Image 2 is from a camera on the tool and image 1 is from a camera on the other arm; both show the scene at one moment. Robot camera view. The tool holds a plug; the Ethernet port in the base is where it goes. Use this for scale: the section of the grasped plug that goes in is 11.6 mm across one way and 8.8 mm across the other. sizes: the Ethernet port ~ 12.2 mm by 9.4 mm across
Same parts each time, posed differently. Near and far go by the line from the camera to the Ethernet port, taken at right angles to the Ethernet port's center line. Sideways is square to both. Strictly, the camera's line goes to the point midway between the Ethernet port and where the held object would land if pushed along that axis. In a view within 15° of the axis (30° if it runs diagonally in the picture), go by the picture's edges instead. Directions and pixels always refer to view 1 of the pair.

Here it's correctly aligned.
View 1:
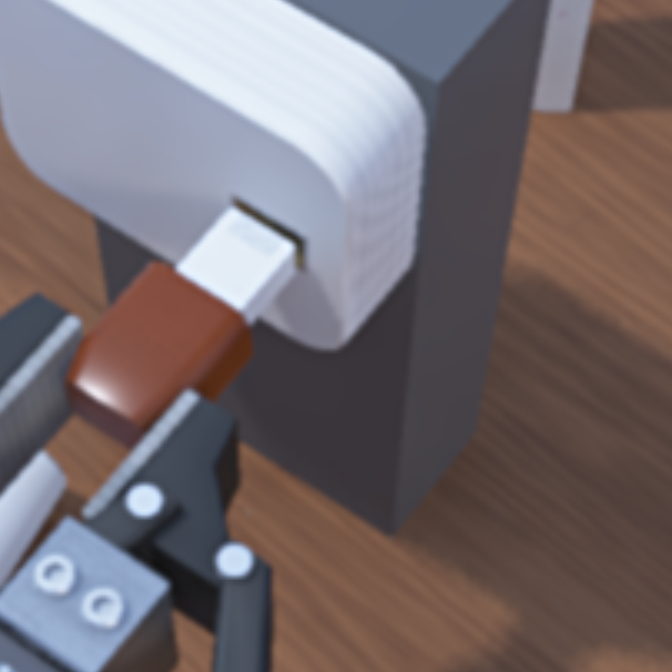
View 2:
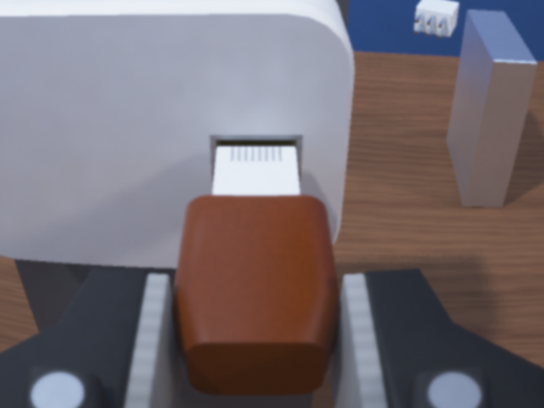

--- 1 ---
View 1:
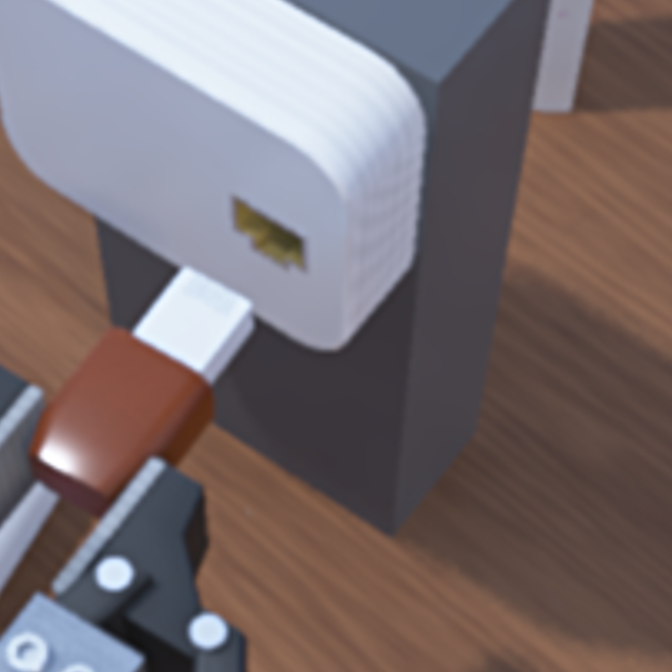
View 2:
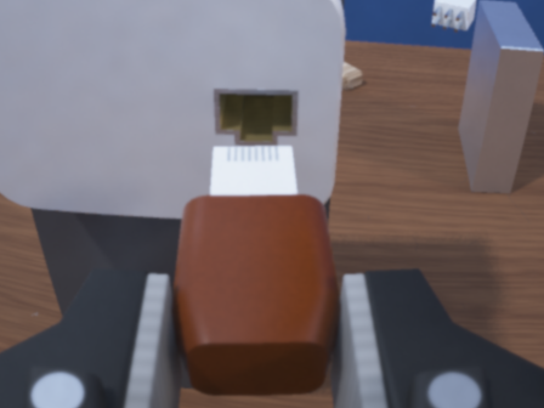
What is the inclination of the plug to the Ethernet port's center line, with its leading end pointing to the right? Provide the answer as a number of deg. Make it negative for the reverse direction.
-3
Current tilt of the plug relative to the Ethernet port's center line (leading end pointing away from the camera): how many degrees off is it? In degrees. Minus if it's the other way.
1
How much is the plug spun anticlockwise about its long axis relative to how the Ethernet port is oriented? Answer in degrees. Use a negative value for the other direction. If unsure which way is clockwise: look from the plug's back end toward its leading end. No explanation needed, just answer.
0
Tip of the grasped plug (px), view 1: [219, 297]
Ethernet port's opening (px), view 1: [269, 233]
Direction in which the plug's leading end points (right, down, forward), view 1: [0.54, -0.78, 0.32]

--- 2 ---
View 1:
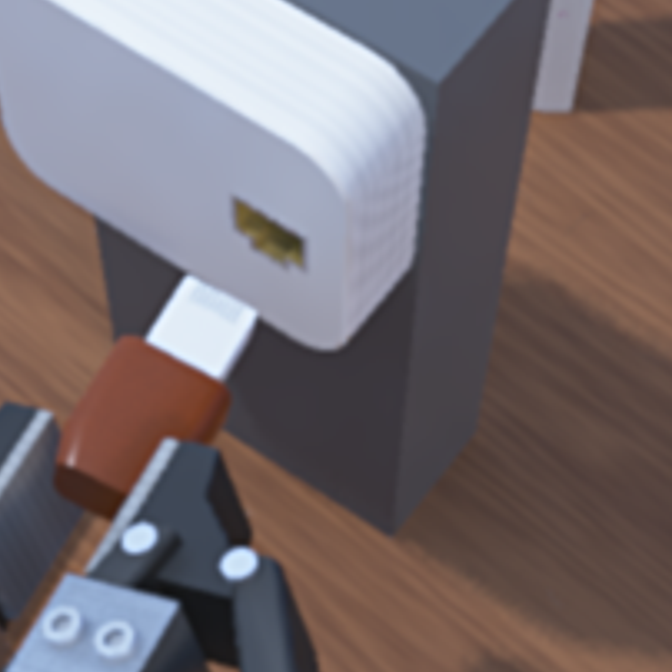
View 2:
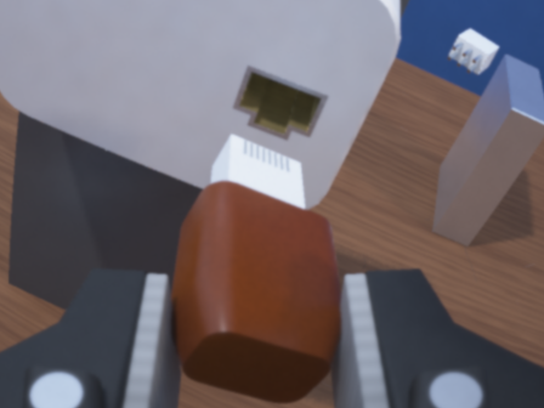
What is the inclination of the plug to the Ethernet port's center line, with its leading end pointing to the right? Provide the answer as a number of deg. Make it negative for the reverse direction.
-8
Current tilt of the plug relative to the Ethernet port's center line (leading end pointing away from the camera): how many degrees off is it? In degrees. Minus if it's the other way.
9
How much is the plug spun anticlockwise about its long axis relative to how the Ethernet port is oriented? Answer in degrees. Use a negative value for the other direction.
-9
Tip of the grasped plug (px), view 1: [219, 305]
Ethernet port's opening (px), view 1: [269, 233]
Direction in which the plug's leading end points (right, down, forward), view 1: [0.43, -0.80, 0.42]

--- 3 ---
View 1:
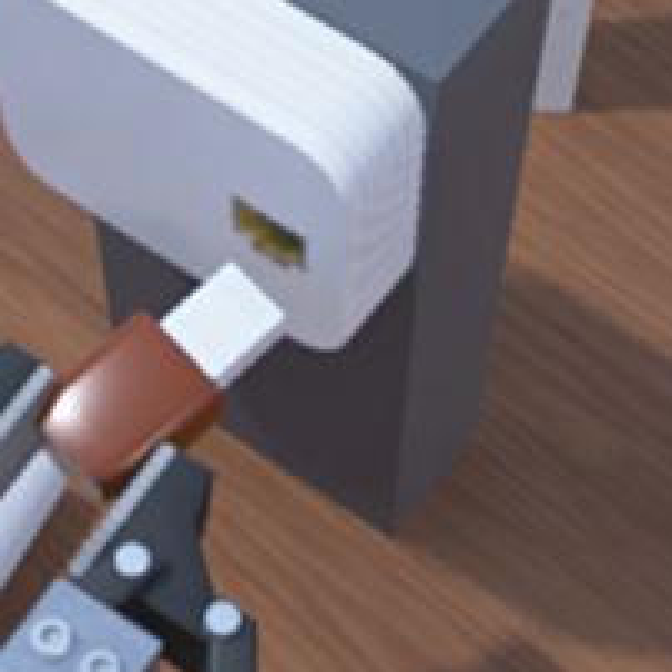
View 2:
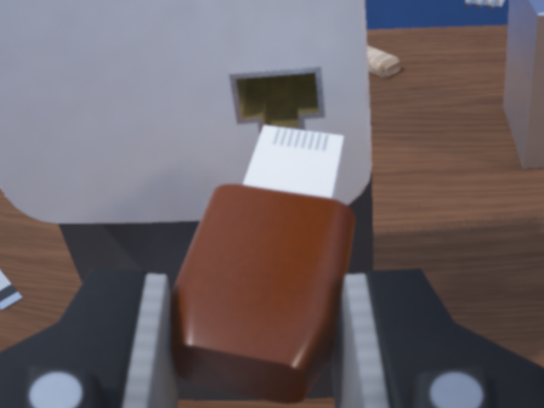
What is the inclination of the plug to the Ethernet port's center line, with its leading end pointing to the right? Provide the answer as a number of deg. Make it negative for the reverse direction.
7
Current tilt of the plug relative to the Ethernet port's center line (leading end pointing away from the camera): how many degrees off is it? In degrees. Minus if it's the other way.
-11
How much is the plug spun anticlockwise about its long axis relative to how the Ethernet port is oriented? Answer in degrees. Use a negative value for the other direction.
-7
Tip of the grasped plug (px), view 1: [258, 297]
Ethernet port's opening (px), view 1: [269, 233]
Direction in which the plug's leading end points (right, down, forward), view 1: [0.73, -0.67, 0.15]

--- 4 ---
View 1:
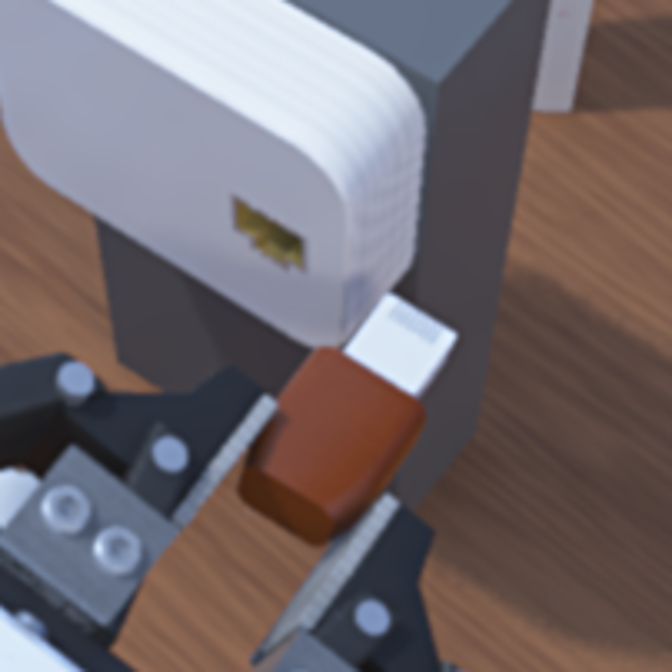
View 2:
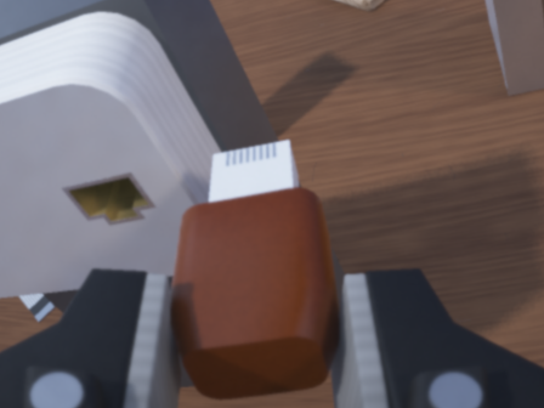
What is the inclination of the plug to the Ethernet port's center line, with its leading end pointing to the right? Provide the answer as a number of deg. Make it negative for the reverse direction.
-2
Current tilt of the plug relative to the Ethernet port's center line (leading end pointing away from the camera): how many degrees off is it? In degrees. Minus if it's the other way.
10
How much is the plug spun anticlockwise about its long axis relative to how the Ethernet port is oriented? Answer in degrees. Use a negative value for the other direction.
-8
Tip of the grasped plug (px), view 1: [417, 326]
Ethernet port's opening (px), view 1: [269, 233]
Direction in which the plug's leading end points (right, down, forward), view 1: [0.50, -0.73, 0.46]

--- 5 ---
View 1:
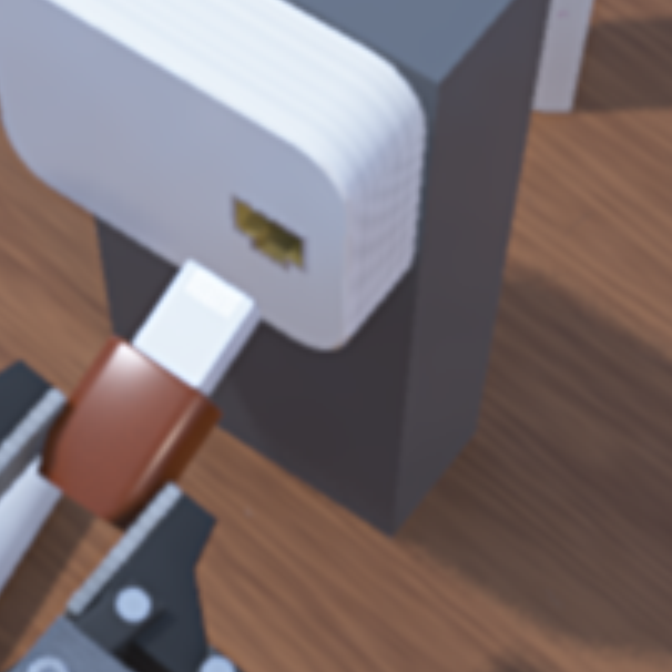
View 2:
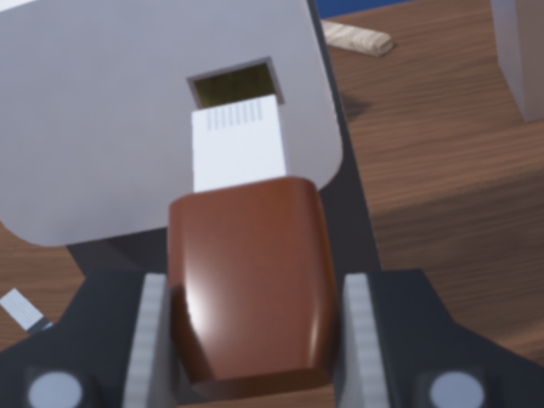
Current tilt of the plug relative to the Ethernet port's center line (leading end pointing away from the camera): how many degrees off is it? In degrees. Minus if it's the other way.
-19
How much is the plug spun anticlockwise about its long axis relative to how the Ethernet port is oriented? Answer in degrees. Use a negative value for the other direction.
-2
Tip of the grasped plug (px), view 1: [226, 287]
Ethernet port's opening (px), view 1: [269, 233]
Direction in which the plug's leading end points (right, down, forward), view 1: [0.56, -0.83, -0.03]
